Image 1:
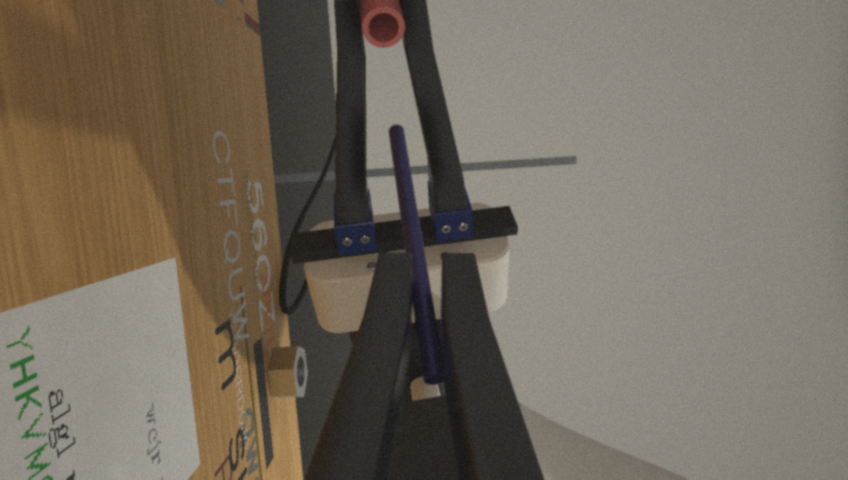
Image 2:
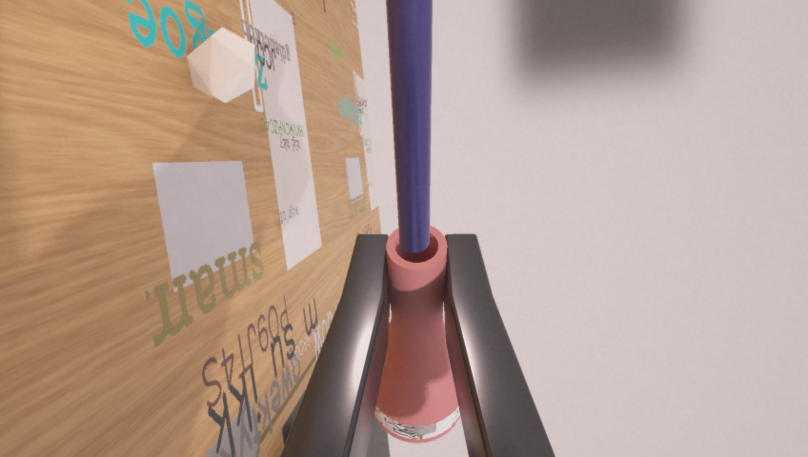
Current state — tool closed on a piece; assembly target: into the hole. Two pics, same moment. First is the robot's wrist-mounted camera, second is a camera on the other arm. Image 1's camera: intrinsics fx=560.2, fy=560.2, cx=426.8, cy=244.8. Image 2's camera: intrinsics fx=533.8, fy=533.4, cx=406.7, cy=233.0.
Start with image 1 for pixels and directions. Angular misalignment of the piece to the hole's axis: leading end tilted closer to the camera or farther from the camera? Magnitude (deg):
Closer, 0.4 degrees
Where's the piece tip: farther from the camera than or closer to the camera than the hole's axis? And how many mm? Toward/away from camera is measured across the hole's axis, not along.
Farther, 22.3 mm
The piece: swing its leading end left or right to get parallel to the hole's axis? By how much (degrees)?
Left, 0.5 degrees
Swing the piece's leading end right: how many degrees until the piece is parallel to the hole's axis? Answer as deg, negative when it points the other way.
-0.5
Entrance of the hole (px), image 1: [383, 27]
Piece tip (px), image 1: [396, 130]
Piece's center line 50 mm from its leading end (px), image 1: [413, 239]
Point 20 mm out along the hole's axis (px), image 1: [389, 57]
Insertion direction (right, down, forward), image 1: [-0.14, -0.73, 0.67]
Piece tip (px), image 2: [414, 240]
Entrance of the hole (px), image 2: [416, 245]
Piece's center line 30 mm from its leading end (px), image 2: [411, 93]
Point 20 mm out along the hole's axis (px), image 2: [416, 185]
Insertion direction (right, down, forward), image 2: [0.02, 0.66, 0.76]
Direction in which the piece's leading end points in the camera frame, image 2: [0.02, 0.65, 0.76]
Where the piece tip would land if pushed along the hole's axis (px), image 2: [415, 326]
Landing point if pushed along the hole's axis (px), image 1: [388, 85]
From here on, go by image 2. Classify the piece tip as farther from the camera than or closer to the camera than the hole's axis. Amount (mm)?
Closer, 22.4 mm
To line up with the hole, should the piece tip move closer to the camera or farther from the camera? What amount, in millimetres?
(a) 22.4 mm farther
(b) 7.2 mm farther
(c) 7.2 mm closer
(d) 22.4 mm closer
a
